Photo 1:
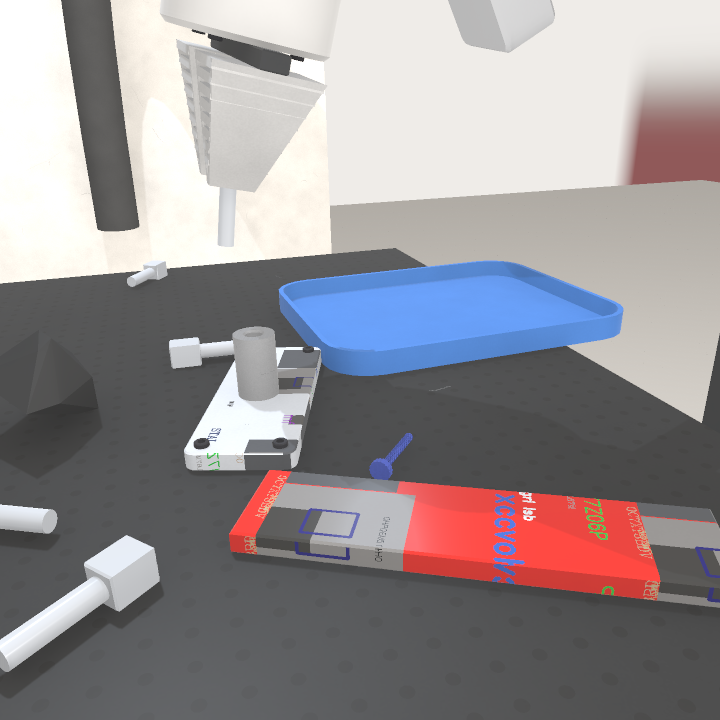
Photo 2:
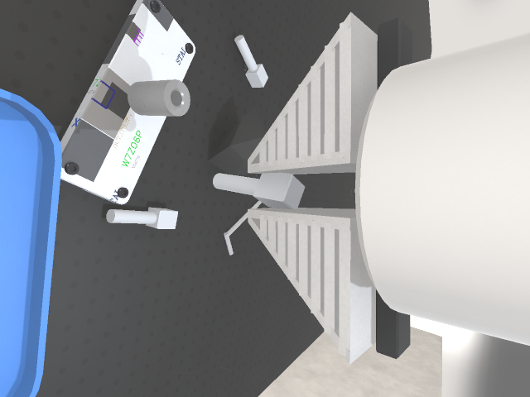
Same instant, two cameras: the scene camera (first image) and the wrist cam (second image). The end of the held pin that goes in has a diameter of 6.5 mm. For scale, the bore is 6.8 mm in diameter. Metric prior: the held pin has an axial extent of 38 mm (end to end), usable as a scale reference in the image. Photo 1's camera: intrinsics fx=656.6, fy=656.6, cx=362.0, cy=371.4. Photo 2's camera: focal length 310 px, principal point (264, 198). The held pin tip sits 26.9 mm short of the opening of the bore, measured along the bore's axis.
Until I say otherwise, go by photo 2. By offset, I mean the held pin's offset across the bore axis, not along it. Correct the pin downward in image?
No

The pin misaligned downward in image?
Yes

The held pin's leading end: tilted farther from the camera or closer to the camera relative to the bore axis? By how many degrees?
8 degrees farther

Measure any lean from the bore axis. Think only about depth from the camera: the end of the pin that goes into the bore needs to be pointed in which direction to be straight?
Toward the camera
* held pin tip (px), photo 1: (225, 245)
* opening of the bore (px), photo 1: (253, 333)
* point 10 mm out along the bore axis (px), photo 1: (251, 307)
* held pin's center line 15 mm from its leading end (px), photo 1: (227, 207)
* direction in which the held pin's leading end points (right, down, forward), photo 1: [-0.11, 0.93, 0.34]
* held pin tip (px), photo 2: (218, 180)
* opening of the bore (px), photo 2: (177, 98)
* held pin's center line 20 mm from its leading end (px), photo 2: (254, 187)
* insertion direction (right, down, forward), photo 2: [-0.85, -0.15, 0.50]
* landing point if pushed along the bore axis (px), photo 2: (173, 173)
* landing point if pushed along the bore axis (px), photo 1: (232, 309)
